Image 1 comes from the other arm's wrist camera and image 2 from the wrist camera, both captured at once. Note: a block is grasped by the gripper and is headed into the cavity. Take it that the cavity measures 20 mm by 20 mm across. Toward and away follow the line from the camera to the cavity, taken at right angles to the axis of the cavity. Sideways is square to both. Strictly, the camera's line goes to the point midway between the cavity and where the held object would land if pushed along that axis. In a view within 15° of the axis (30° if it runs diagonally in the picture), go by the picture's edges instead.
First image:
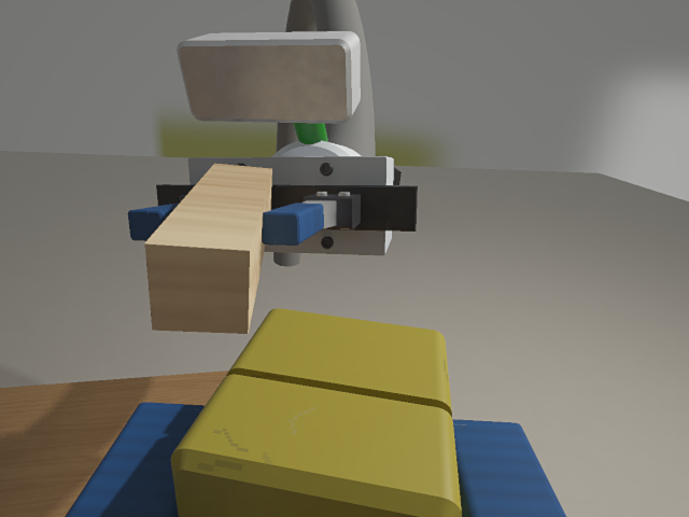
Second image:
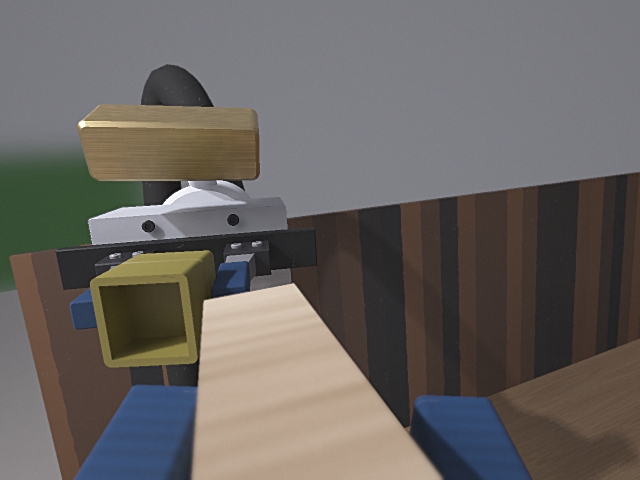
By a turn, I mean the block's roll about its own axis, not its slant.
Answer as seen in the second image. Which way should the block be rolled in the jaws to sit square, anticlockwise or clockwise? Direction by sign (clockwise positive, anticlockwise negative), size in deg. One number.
+9
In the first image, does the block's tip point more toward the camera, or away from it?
Toward
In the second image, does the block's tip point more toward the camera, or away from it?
Away
